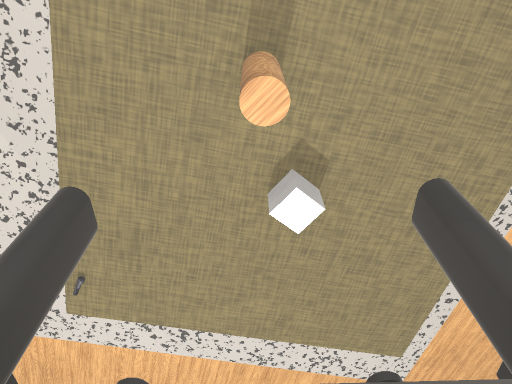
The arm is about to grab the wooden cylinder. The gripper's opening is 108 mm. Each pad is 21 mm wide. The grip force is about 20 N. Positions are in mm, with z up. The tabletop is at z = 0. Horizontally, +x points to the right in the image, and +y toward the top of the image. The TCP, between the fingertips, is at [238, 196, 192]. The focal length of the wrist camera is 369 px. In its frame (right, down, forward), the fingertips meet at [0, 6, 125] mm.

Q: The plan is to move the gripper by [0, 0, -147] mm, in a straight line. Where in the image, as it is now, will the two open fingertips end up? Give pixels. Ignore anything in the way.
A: [172, 93] and [331, 90]

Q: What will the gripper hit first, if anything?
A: Nothing
